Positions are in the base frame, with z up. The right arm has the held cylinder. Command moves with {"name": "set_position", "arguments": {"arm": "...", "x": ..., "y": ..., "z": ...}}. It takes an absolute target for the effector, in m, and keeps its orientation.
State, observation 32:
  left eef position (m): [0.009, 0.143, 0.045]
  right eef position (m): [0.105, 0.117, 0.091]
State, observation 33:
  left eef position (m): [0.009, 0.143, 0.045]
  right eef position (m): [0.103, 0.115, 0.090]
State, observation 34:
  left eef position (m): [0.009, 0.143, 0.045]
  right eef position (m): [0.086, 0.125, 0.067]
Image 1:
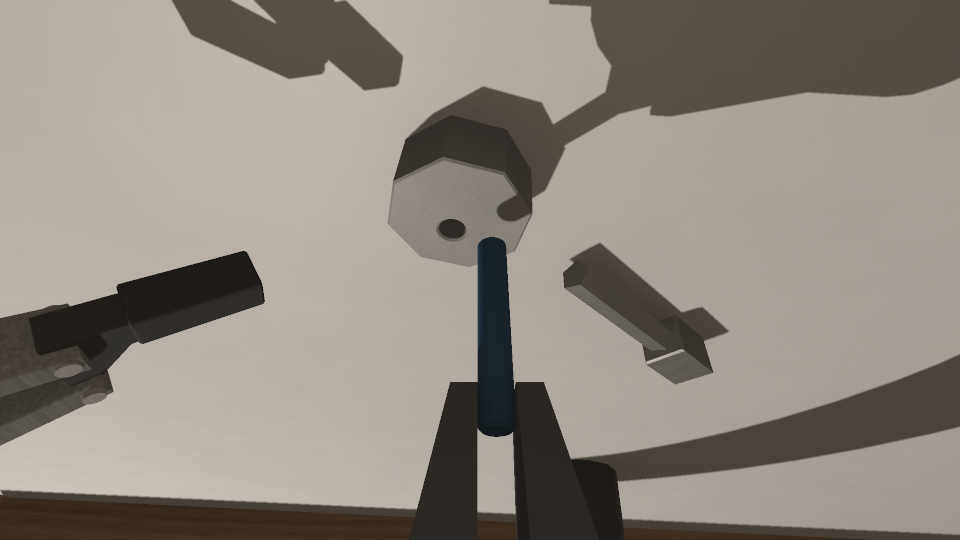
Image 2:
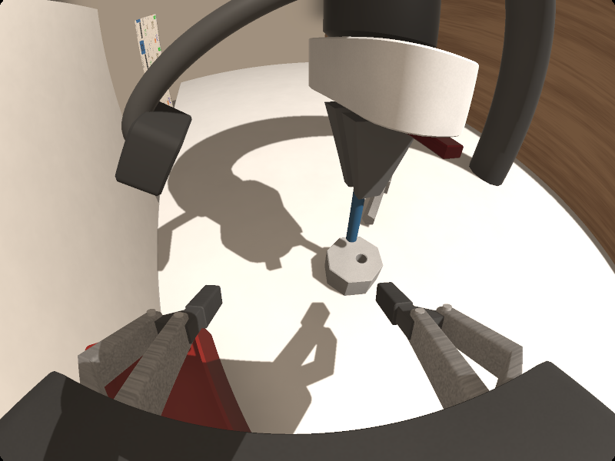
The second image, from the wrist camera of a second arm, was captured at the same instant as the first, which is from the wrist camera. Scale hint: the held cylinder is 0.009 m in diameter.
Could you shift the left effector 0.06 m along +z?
{"name": "set_position", "arguments": {"arm": "left", "x": 0.009, "y": 0.143, "z": 0.105}}
